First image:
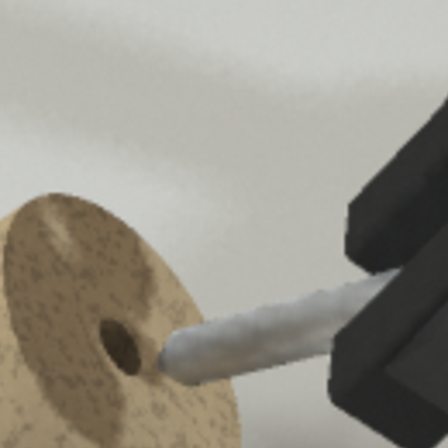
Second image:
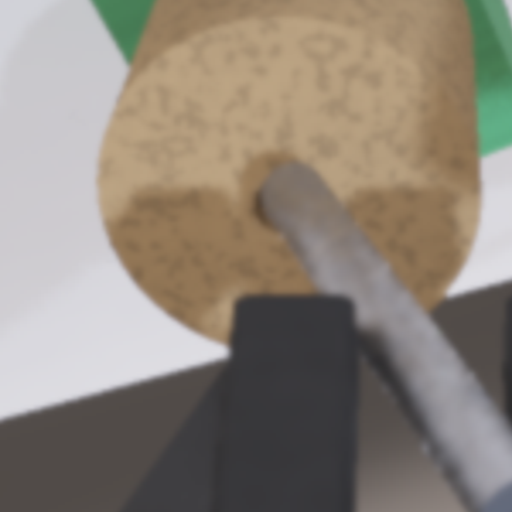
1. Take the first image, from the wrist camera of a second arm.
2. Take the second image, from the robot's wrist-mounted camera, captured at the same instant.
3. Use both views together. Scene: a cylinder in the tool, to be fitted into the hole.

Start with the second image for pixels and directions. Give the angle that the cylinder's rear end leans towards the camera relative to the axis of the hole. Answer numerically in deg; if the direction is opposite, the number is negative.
5
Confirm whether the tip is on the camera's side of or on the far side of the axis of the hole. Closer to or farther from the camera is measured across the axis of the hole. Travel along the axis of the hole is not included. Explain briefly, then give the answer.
The second image: tip at (280, 176), hole at (287, 208)
The first image: tip at (163, 364), hole at (123, 344)
Let g be the gap along the axis, d the offset away from the second image's camera, and s the offset to the right in the second image
s ≈ -0.8 mm
In the second image it looks -2.2 mm out along the axis: 0.48 g + 0.88 d + 0.01 s = -2.2
In the first image it looks 1.9 mm out along the axis: 0.87 g - 0.13 d - 0.48 s = 1.9
Solving: g = 1.3 mm, d = -3.2 mm
Answer: Camera's side
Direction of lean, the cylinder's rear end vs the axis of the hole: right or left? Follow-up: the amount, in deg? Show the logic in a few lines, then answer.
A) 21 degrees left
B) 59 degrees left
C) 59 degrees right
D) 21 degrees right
Tip at (280, 176)
30 mm back along its center line: (444, 405)
If it were straight, that would be at (237, 436)
The difference has a component of 199.8 px right
At about 18.8 px/mm, that's 199.8 / 18.8 = 10.6 mm
Its rear end leans asin(10.6 / 30) = 21° that way, so its tip points left
Answer: D
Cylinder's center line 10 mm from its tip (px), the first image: (256, 339)
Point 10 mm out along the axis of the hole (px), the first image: (226, 283)
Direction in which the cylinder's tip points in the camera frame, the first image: [-0.67, 0.13, 0.73]
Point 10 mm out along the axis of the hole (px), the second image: (276, 281)
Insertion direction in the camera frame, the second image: [-0.01, -0.53, 0.85]
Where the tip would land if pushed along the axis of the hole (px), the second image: (282, 167)
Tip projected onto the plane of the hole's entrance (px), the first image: (151, 371)
